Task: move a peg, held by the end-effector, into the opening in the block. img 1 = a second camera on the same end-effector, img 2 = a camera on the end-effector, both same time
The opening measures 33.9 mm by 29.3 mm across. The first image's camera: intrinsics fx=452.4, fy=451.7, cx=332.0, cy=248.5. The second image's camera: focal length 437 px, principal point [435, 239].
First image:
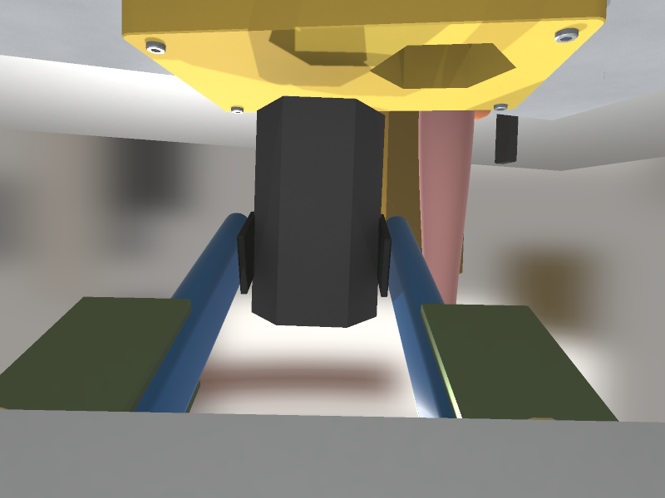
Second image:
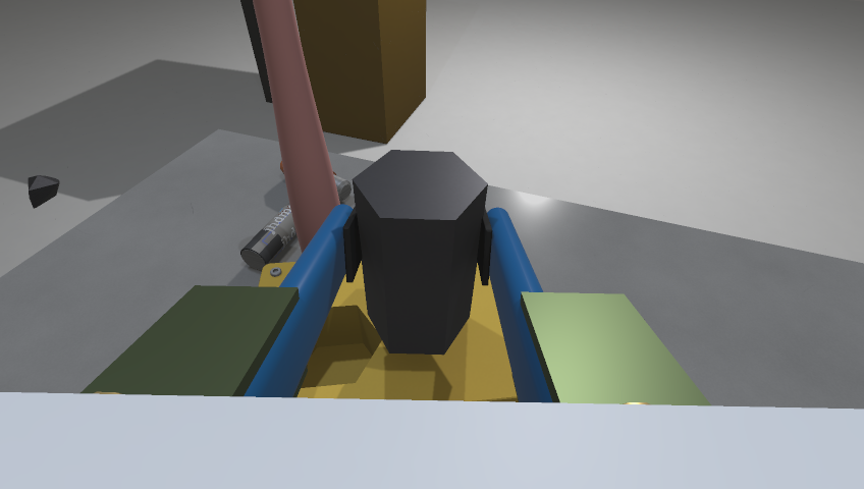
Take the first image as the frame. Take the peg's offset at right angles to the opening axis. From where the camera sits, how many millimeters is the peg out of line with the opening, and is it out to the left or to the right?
28.4 mm, to the left
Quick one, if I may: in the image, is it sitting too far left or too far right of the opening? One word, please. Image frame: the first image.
left
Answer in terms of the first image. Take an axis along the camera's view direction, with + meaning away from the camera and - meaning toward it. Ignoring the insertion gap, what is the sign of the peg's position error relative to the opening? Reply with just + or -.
+
